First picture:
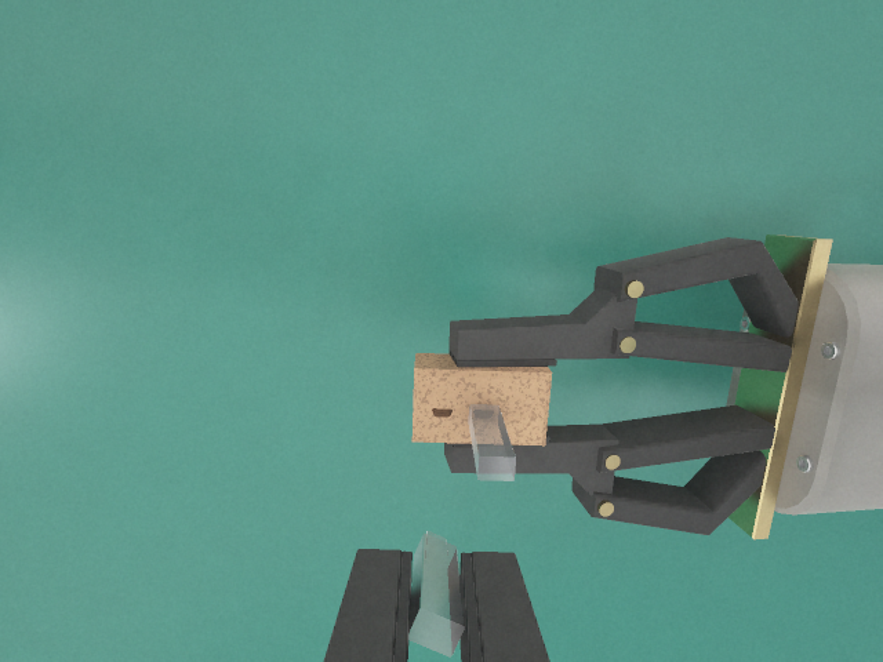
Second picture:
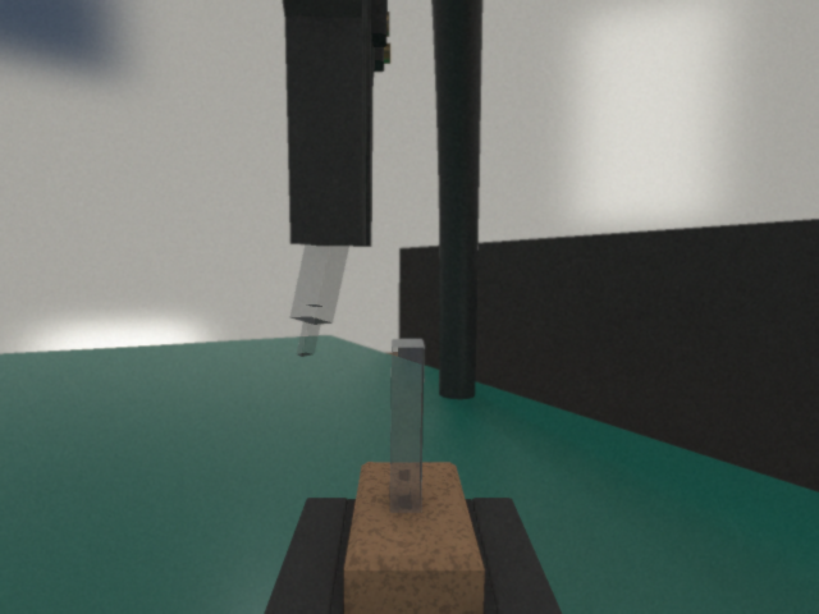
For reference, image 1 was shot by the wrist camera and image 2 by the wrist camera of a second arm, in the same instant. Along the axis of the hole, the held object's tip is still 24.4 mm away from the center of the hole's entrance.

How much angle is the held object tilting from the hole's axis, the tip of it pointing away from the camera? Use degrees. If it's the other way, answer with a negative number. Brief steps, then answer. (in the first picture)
If it were straight, the held object would be seen about 35° from end-on
It's seen about 23° from end-on
Its back end leans 35 - 23 = 12° nearer to the camera, so its tip points further from the camera
Final answer: 12
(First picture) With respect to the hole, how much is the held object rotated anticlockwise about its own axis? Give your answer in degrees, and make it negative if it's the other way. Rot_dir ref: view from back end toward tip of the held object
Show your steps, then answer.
Across its tip, its midline runs from (425, 533) to (445, 542)
Matched to the hole, that would run from (424, 537) to (446, 538)
So it's rolled about 22° clockwise
Final answer: -22
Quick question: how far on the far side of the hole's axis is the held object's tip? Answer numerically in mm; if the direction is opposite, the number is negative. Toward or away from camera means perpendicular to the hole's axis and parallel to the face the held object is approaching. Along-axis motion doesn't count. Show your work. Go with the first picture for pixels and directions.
The first picture: tip at (435, 537), hole at (442, 412)
The second picture: tip at (304, 354), hole at (404, 475)
Let g be the gap along the axis, d the offset away from the first picture's camera, and s the offset to the right in the first picture
s ≈ -2.5 mm
In the first picture it looks 27.7 mm out along the axis: 0.38 g + 0.92 d + 0.02 s = 27.7
In the second picture it looks 22.4 mm out along the axis: 0.91 g - 0.04 d - 0.42 s = 22.4
Solving: g = 24.3 mm, d = 20.1 mm
Final answer: 20.1
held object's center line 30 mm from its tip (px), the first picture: (435, 611)
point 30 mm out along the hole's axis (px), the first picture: (445, 469)
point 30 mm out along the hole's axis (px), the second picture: (406, 328)
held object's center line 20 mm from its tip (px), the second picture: (325, 255)
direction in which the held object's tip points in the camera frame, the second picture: [-0.23, 0.97, 0.10]
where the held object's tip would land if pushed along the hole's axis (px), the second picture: (305, 472)
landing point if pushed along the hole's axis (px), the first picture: (434, 482)
